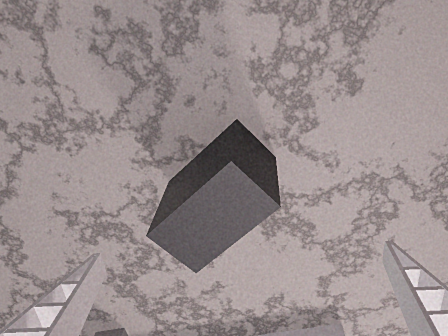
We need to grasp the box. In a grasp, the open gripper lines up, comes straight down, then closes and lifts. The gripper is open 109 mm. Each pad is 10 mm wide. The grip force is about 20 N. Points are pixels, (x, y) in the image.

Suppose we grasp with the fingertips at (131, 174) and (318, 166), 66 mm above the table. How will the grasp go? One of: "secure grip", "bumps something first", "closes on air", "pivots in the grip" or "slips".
slips
